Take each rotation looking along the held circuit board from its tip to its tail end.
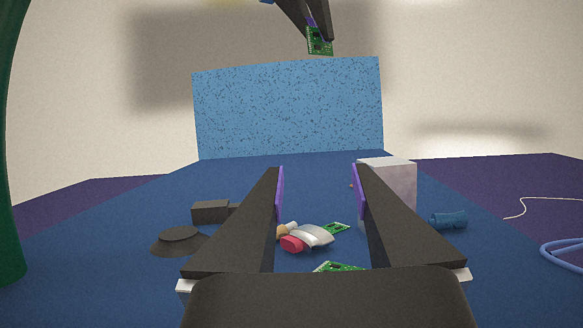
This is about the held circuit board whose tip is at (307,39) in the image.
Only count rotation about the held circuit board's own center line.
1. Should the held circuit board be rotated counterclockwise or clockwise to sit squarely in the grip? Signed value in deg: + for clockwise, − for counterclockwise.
-17.5
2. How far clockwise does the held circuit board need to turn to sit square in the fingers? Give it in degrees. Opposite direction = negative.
-17.5
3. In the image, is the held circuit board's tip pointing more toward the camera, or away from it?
toward
